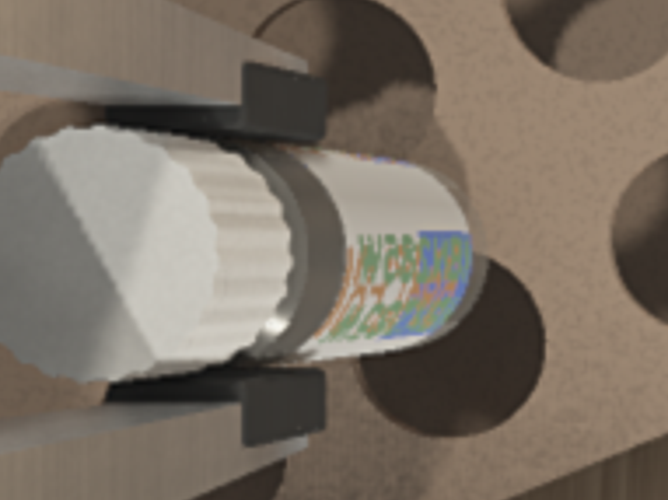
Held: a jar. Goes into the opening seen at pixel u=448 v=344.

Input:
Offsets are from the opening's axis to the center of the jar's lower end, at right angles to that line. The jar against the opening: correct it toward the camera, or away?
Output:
toward the camera

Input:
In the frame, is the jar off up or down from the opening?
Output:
up

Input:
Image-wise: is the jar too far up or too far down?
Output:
Too far up

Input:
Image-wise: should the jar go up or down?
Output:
Down

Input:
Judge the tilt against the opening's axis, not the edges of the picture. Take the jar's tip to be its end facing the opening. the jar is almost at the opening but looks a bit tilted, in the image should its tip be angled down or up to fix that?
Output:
its tip should be angled up.

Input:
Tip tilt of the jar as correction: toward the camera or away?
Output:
As correction, the tip should be tilted 3° away from the camera.

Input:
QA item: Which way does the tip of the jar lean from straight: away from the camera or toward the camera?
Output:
The tip leans 3° toward the camera.

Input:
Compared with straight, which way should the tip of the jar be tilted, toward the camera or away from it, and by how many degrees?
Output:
Away from the camera, 3°
